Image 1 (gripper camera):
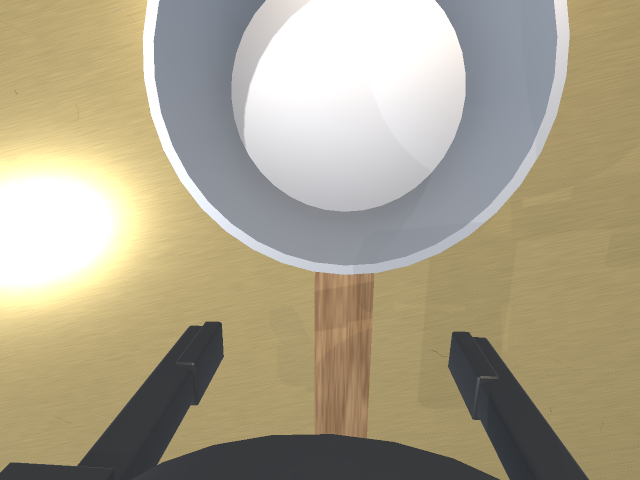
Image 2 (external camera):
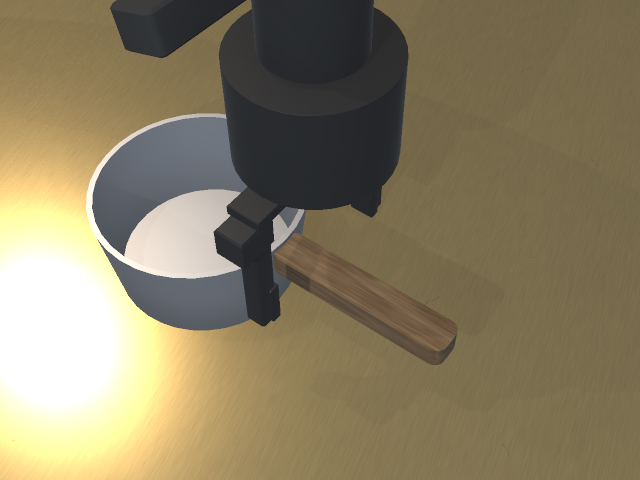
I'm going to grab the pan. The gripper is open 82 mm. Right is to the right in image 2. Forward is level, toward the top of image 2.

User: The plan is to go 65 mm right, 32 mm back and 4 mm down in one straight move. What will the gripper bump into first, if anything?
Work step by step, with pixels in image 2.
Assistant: Path of the gripper's tip: [317, 258] to [439, 309]
Height above the table: 69 mm to 65 mm
Nothing is in the way.
Answer: Nothing
